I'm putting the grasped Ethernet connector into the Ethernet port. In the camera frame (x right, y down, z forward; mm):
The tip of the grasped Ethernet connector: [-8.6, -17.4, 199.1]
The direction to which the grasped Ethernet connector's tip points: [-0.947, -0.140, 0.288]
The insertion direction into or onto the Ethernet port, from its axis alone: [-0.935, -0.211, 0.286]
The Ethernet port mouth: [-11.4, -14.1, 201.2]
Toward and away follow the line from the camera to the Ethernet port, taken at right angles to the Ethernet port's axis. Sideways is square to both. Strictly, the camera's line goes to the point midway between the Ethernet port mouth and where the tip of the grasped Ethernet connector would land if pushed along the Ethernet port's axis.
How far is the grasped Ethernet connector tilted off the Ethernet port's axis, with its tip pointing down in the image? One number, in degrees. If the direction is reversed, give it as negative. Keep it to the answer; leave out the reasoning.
4
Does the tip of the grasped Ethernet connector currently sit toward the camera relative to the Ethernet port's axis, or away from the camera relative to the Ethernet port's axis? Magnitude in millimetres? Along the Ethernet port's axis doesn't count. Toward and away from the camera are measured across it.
1 mm toward
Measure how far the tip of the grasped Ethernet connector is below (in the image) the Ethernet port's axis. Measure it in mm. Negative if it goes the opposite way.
-4
